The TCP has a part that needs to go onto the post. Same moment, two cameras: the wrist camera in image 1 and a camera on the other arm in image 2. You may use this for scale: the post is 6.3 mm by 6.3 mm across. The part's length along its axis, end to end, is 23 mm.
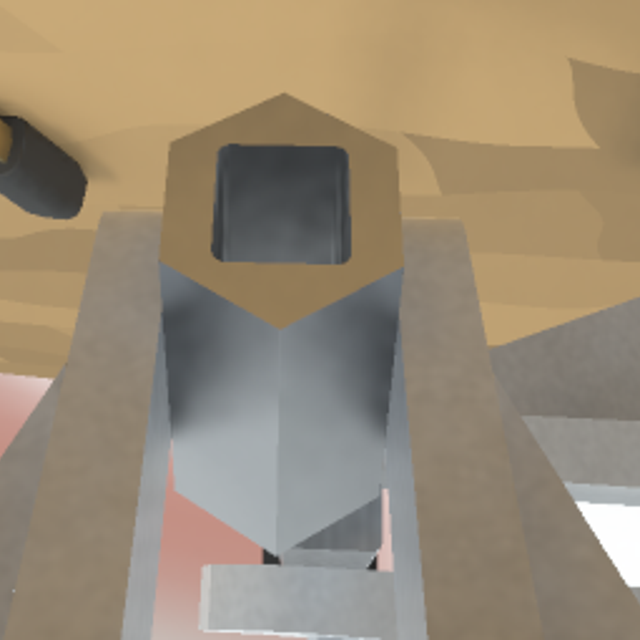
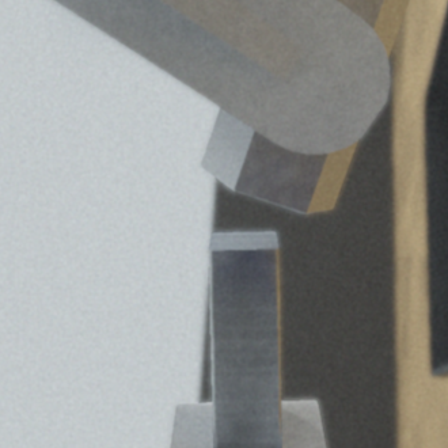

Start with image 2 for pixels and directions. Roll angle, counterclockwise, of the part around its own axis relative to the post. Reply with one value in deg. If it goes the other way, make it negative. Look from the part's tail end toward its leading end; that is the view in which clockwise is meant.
1.0
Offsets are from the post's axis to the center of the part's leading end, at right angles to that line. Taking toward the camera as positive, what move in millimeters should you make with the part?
3.2 mm
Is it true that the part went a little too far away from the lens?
Yes
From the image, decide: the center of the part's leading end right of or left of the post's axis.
right
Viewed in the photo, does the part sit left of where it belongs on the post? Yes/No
No
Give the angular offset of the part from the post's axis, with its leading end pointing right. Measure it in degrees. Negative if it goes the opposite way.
-20.1
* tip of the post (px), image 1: (329, 489)
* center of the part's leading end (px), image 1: (278, 437)
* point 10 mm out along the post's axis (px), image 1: (332, 470)
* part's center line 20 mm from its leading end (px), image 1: (281, 237)
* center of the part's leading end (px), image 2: (266, 190)
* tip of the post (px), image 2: (243, 240)
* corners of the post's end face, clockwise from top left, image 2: (210, 232), (276, 230), (279, 248), (207, 250)
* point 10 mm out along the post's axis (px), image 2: (241, 132)
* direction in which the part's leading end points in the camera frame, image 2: [-0.33, 0.94, 0.13]
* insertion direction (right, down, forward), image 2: [0.02, 0.99, 0.13]
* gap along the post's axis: 4.0 mm
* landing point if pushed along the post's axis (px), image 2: (266, 231)
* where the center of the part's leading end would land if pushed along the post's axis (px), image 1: (278, 445)
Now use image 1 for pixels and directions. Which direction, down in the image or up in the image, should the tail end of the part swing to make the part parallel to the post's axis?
down
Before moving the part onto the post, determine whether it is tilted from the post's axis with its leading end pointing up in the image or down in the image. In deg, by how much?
down, 20.1 degrees
